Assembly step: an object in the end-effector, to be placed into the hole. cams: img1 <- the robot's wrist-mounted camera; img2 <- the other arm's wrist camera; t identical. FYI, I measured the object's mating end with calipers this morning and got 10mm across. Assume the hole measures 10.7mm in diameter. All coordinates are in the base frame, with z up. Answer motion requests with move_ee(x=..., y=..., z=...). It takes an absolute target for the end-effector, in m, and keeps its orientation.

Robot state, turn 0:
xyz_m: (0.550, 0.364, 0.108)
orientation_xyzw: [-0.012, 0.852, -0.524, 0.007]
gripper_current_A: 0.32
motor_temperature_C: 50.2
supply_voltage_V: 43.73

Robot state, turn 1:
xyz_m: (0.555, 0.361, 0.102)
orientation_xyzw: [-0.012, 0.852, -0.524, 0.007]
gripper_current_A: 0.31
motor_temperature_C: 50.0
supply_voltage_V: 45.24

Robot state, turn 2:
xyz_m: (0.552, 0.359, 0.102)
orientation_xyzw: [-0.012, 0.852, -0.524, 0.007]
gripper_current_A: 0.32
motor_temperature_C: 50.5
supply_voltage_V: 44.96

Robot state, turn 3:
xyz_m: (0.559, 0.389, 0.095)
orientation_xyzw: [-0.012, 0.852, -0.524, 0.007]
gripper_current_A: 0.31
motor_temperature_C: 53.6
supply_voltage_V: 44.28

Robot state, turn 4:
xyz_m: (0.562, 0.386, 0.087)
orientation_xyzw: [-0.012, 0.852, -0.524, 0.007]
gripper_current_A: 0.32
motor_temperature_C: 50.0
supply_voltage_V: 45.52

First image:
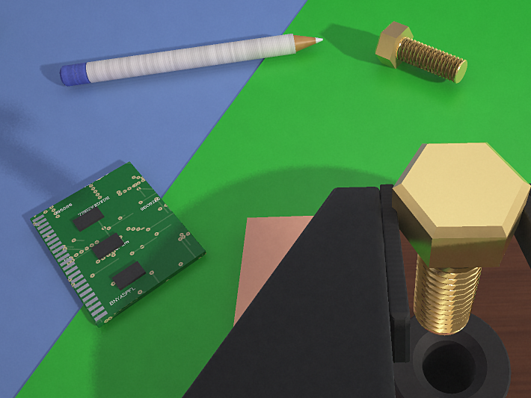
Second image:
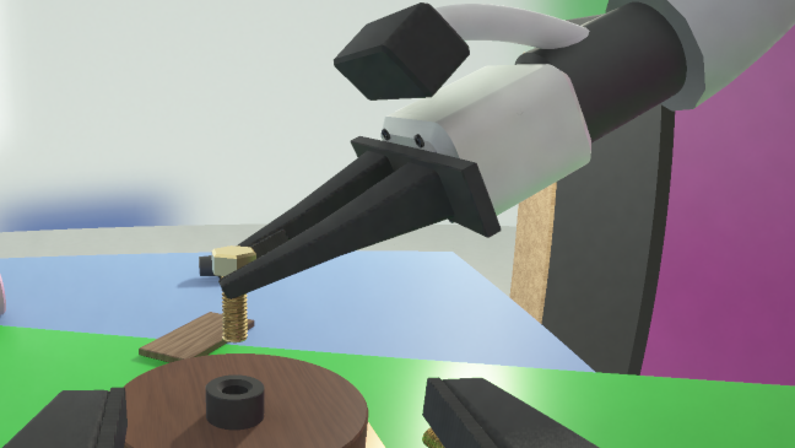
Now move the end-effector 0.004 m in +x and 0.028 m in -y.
move_ee(x=0.566, y=0.358, z=0.087)
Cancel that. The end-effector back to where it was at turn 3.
move_ee(x=0.559, y=0.389, z=0.095)
